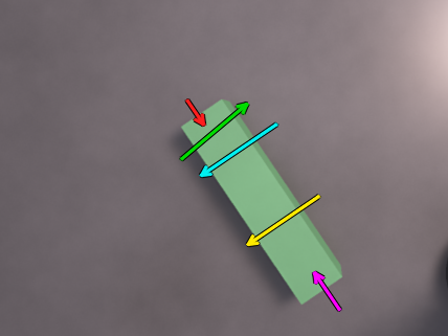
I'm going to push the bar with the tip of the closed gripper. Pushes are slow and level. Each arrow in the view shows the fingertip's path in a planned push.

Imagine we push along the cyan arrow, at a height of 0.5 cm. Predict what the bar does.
It slides, and turns counterclockwise by about 35° (seen from above).
